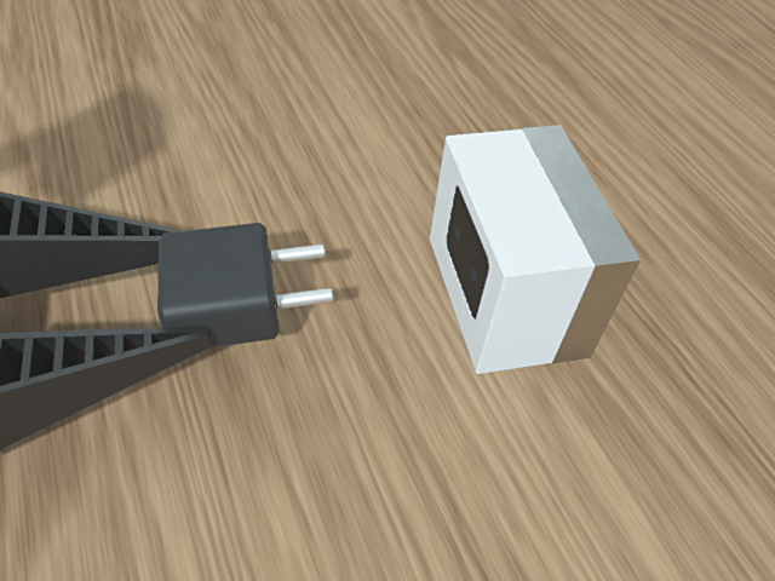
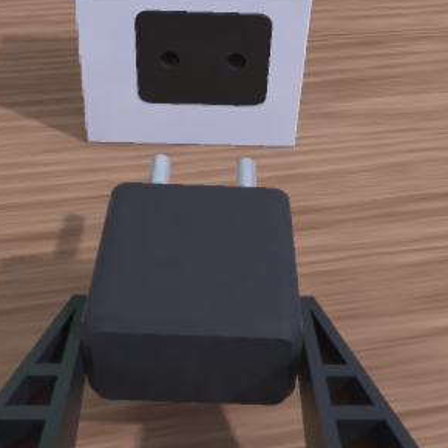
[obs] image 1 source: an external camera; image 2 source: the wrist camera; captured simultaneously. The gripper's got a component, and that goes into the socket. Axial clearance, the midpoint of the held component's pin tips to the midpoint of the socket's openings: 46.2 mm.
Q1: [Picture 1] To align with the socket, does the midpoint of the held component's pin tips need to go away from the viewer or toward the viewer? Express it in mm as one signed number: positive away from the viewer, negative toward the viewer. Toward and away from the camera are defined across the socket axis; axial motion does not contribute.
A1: 0.2

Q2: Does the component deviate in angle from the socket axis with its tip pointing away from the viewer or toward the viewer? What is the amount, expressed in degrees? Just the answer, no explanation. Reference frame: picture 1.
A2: toward, 2°

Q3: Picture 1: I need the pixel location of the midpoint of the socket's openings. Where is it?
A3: (465, 252)

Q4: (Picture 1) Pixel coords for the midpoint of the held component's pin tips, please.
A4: (328, 272)

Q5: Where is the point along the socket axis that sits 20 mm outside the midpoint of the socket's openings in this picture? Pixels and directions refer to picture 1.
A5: (407, 259)

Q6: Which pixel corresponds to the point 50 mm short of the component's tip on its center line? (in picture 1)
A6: (169, 292)

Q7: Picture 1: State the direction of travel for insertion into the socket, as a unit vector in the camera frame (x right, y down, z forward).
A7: [0.98, -0.12, 0.18]

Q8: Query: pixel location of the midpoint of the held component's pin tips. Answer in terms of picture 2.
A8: (203, 162)

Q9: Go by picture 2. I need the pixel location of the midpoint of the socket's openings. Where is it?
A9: (202, 60)

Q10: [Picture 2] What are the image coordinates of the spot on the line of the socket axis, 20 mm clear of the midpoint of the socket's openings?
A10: (201, 98)

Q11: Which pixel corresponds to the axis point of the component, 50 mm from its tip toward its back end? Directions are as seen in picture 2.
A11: (191, 362)

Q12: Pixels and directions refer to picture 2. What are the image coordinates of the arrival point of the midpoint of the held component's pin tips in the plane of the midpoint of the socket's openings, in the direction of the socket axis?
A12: (206, 62)

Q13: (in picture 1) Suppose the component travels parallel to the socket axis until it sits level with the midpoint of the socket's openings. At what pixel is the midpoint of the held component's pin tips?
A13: (465, 255)

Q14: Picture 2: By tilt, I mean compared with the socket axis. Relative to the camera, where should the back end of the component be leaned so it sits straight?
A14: Toward the camera

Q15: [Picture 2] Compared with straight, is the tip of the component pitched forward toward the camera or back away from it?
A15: The tip is pitched forward toward the camera.
